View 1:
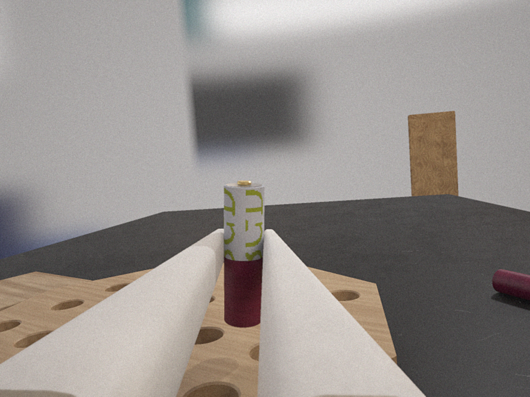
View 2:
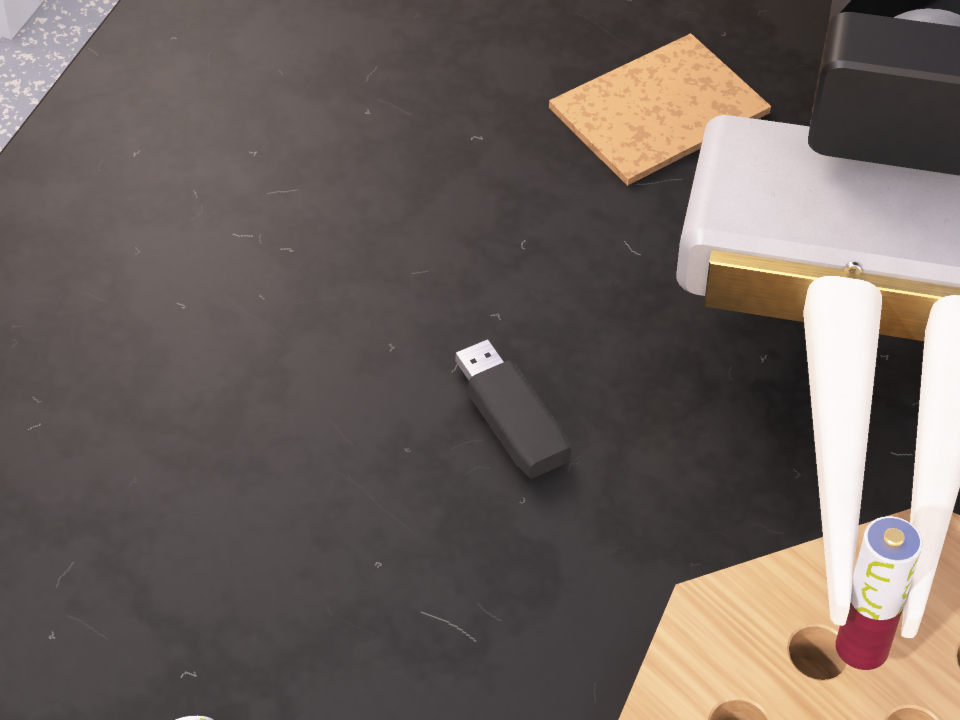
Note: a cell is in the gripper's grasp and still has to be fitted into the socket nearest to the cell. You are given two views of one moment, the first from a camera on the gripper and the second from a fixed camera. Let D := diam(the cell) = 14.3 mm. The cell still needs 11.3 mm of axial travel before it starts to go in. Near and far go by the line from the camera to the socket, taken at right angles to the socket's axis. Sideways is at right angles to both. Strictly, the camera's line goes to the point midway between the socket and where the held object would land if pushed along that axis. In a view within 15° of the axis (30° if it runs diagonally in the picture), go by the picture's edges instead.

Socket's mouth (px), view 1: (271, 350)
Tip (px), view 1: (243, 319)
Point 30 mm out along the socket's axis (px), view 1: (265, 269)
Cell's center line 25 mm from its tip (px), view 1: (243, 253)
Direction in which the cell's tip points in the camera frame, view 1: [-0.01, 0.99, 0.14]
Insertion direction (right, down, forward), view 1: [0.07, 0.99, 0.07]
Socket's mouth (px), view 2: (818, 651)
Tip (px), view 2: (861, 648)
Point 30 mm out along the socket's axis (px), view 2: (843, 598)
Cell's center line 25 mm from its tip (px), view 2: (877, 595)
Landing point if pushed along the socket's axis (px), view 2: (852, 667)
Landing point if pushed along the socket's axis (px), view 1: (245, 349)
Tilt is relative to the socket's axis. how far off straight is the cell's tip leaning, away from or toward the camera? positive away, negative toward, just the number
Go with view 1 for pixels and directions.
+4°
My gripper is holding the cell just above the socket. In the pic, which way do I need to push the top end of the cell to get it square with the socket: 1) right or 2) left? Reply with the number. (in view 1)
2
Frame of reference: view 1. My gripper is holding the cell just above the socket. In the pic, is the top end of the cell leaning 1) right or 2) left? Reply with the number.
1
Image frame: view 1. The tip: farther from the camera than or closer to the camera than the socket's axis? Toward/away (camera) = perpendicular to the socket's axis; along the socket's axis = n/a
Farther
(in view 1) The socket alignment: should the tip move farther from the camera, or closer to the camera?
Closer
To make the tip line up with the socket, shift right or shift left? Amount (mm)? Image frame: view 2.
10 mm left
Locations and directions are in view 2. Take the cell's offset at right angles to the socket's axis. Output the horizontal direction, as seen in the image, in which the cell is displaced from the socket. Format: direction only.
right
